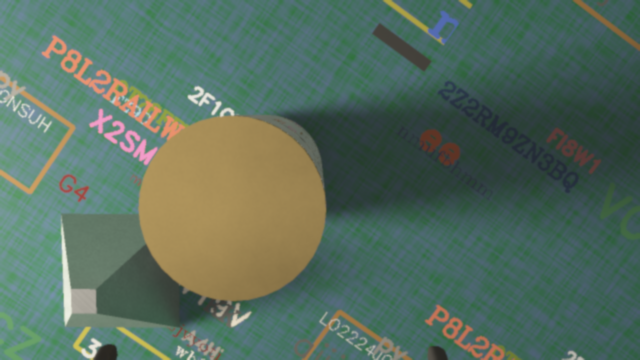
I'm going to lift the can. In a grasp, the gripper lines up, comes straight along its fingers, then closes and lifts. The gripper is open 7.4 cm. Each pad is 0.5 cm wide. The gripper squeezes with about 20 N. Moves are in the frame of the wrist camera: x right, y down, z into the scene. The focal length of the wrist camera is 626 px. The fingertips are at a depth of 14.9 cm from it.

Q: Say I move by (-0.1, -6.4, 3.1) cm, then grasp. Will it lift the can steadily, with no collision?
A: No

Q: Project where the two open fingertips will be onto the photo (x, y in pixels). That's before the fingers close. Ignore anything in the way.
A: (147, 100) and (404, 102)
